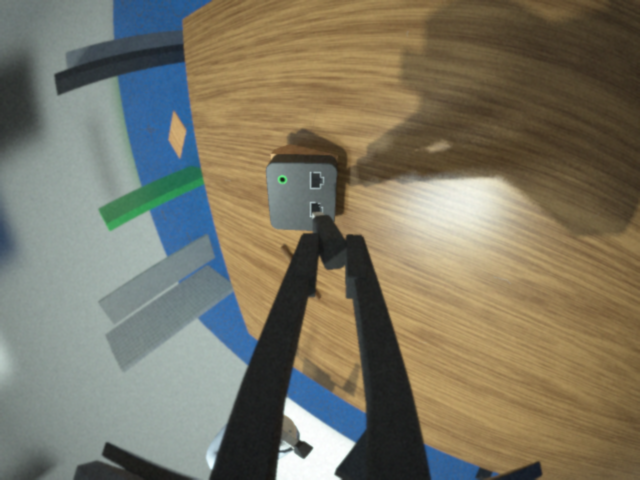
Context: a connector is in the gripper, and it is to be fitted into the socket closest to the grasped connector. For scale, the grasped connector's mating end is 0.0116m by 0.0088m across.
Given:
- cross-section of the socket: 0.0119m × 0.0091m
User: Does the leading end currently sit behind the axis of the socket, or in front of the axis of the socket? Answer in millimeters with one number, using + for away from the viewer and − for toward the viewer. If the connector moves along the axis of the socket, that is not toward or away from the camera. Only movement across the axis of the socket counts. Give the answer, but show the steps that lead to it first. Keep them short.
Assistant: Leading end at (317, 220), socket at (315, 210)
Gap along the axis ≈ 24.2 mm
Pushed straight in, it lands at (319, 202)
Its miss has a component of 7.6 px toward the viewer
Scale that way ≈ 1.16 px/mm
Offset = 7.6 / 1.16 = 6.6 mm
Final answer: -6.6

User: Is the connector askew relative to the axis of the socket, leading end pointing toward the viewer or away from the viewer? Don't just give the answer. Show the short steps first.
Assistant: Leading end at (317, 220)
30 mm back along its center line: (327, 239)
If it were straight, that would be at (314, 248)
The difference has a component of 9.0 px toward the viewer
At about 1.4 px/mm, that's 9.0 / 1.4 = 6.4 mm
Its back end leans asin(6.4 / 30) = 12° that way, so its leading end points away from the viewer
Final answer: away
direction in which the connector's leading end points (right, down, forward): [-0.19, -0.42, 0.89]
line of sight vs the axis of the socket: 30°
